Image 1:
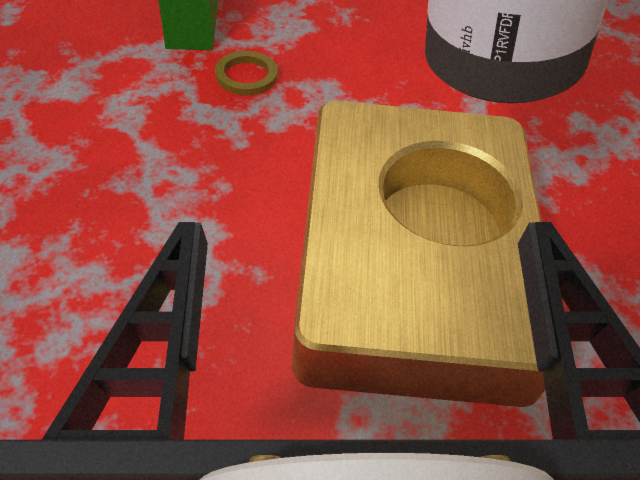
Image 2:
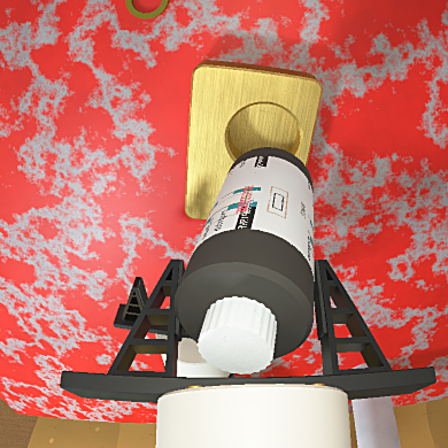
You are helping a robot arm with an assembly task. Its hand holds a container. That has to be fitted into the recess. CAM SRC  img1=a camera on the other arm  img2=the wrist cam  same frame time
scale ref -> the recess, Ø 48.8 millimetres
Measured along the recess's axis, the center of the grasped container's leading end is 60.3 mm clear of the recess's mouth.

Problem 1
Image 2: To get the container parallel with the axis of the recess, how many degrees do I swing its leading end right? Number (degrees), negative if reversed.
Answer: -7
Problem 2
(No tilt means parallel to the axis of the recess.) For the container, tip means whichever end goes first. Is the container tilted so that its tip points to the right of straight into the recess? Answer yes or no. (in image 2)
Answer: yes
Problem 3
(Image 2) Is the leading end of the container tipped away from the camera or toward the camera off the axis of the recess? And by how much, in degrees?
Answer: Away, 1 degree
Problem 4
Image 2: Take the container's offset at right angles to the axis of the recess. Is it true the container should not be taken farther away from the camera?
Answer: Yes
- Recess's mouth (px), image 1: [450, 189]
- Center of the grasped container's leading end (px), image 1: [504, 57]
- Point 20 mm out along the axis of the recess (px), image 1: [463, 149]
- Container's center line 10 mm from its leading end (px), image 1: [509, 26]
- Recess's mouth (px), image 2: [264, 139]
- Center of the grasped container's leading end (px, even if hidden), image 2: [269, 186]
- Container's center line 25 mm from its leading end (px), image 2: [264, 209]
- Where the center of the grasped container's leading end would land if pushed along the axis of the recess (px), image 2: [266, 146]
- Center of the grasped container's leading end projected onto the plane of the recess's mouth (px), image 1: [457, 199]
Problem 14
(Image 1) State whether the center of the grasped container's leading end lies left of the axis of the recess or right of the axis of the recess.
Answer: Right
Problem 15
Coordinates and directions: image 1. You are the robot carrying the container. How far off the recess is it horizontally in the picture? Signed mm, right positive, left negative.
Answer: +3.4 mm
